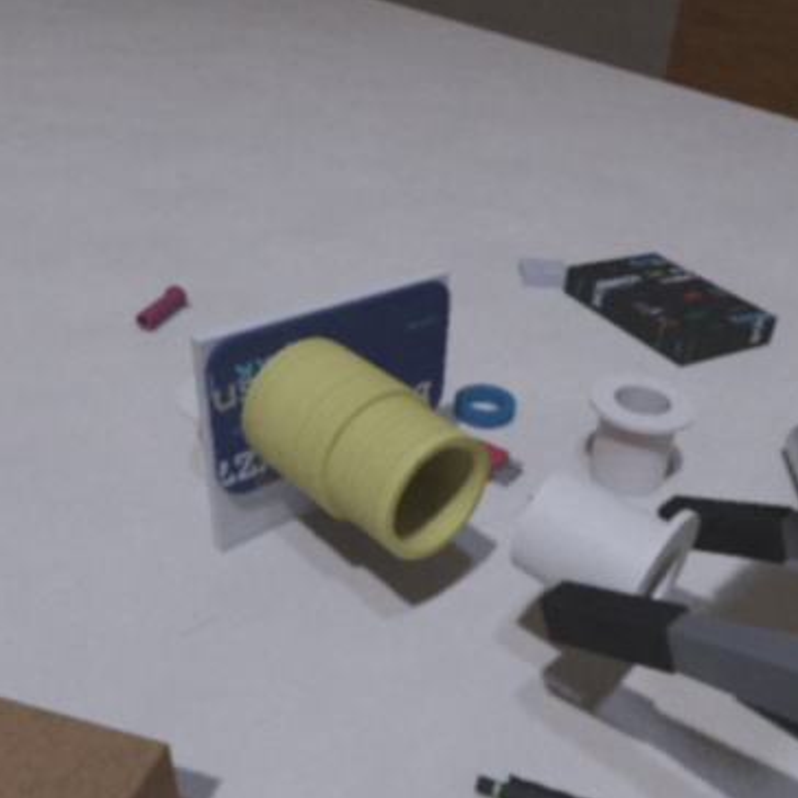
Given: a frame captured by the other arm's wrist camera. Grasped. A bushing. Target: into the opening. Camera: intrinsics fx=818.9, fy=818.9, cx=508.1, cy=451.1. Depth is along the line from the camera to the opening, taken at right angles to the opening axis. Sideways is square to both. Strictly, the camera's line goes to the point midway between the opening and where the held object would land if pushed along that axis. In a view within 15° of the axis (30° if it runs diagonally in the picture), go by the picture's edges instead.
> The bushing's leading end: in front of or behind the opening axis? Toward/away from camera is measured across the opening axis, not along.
behind
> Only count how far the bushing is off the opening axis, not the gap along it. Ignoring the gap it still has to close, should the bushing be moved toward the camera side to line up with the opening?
Yes
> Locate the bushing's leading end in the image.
[543, 518]
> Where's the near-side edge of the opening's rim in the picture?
[411, 481]
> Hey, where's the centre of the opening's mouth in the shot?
[439, 498]
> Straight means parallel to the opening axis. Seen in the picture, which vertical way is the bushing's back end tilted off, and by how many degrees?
Up, 3°
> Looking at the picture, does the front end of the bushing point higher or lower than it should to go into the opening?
lower
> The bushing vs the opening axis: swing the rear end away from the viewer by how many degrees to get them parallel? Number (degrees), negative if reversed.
-7
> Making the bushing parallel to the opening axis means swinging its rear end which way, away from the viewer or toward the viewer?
toward
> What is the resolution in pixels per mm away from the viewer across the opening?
2.3
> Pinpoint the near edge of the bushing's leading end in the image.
[527, 505]
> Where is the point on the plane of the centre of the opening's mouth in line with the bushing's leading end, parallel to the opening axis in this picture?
[474, 473]
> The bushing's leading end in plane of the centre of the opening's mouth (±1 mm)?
no
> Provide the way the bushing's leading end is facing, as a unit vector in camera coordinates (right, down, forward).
[-0.80, -0.45, 0.40]
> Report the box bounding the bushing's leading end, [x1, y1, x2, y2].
[509, 469, 574, 567]
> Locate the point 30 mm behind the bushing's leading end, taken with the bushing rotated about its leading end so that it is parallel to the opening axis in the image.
[646, 586]
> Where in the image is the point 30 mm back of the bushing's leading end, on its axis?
[653, 583]
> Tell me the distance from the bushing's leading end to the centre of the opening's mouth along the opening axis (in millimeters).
23 mm
